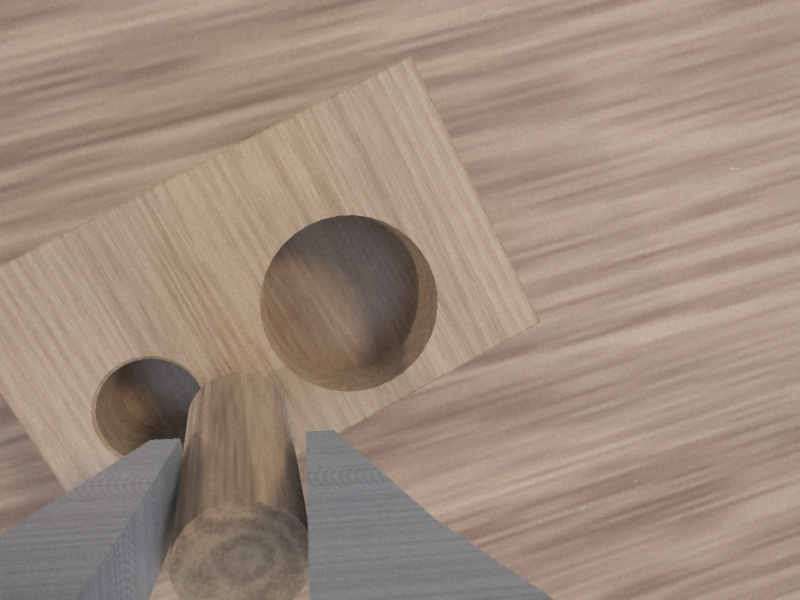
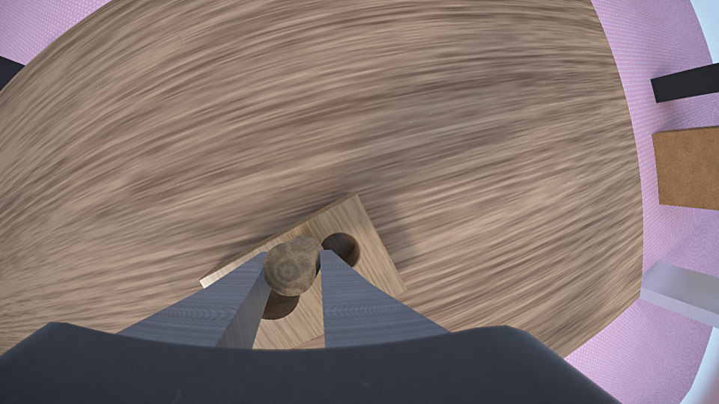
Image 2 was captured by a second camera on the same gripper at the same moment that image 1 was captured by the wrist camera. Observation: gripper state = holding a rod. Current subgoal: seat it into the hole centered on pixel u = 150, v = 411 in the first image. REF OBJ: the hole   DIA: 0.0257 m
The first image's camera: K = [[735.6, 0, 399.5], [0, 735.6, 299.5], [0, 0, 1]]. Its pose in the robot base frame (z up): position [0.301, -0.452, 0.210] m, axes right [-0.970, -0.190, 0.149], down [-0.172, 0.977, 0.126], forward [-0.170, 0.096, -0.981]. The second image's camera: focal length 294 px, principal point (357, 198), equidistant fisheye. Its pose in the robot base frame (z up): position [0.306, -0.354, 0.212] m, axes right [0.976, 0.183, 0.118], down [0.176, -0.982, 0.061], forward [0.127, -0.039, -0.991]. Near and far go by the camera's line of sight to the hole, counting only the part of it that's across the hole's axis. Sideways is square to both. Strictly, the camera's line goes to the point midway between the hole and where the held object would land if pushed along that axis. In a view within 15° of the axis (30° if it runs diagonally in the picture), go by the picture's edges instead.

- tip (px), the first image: (238, 418)
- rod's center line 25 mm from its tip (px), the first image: (240, 469)
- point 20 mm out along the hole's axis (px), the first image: (133, 437)
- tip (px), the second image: (305, 255)
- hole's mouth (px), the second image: (339, 252)
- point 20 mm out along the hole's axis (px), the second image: (341, 261)
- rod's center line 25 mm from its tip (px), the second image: (299, 260)
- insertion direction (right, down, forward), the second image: [-0.12, -0.06, 0.99]
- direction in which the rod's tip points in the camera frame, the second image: [-0.04, 0.08, 1.00]
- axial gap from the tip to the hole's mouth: 6.6 mm
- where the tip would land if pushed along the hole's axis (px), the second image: (306, 252)
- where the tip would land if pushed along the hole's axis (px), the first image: (240, 410)

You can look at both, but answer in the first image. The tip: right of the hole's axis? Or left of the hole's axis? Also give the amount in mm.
19.3 mm right

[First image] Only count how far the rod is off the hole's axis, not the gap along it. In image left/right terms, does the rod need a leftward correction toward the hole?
Yes

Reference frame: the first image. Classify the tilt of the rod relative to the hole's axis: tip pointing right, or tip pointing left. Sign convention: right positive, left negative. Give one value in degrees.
-7

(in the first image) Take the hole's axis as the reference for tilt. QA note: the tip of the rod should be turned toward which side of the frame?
Right

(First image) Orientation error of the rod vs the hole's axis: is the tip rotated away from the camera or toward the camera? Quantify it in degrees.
6° toward

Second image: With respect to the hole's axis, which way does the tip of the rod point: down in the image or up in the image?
down

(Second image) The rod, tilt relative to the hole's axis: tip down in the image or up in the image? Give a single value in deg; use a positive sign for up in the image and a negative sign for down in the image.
-8
